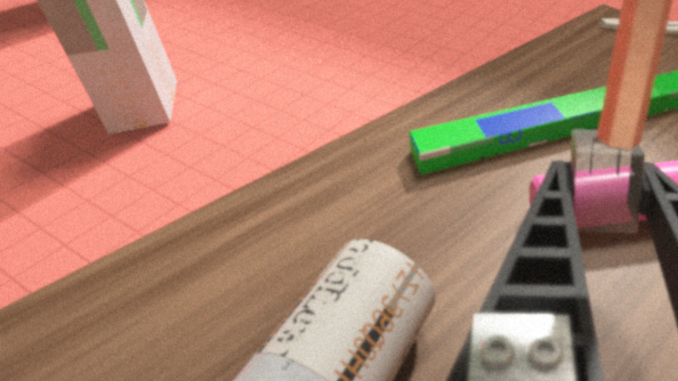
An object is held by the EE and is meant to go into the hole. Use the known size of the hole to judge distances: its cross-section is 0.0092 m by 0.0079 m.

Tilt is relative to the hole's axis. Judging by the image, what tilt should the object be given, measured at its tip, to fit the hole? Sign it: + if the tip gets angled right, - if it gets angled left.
6°

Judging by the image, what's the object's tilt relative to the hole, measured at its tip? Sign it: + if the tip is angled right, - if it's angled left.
-6°

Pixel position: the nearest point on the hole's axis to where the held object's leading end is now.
(610, 93)

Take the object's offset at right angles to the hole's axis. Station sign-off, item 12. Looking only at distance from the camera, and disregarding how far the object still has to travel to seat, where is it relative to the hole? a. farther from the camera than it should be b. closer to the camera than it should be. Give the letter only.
b

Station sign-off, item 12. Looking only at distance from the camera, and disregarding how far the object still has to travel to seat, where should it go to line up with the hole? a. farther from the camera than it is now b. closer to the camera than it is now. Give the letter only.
a

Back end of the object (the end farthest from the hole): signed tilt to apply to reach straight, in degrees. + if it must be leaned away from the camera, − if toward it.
4°

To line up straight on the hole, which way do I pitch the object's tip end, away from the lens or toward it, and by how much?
Toward the lens, 4°

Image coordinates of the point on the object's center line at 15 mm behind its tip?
(632, 72)

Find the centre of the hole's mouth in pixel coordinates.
(606, 140)

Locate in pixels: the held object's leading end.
(618, 142)

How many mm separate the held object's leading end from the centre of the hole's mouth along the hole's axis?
14 mm

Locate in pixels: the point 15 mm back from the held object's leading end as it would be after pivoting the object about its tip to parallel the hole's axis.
(624, 70)

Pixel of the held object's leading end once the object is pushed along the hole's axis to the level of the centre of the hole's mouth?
(612, 204)
